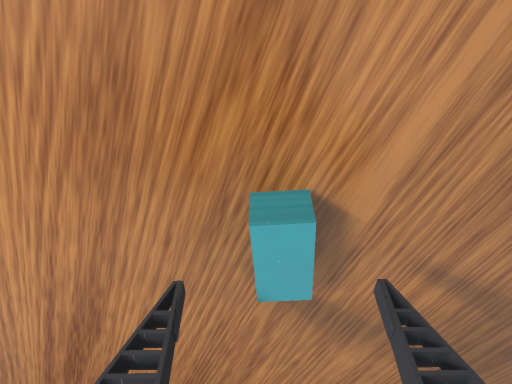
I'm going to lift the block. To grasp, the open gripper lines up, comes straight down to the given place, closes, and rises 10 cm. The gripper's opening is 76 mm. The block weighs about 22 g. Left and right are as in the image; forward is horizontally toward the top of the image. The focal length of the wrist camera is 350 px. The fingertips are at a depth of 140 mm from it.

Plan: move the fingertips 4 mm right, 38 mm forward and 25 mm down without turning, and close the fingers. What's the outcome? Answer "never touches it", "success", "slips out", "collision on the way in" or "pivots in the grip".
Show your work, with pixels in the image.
Open fingertips: [191, 172] and [387, 171]
Their height above the table: 3 mm
Way in: clear.
Between the pads: nothing. They close 7 mm to the side of it.
Answer: never touches it

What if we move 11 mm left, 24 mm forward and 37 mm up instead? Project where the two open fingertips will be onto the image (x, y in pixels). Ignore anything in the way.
[110, 349] and [389, 346]

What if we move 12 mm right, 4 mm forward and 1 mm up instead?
[213, 282] and [408, 280]

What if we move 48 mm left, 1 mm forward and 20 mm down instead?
[80, 247] and [253, 246]
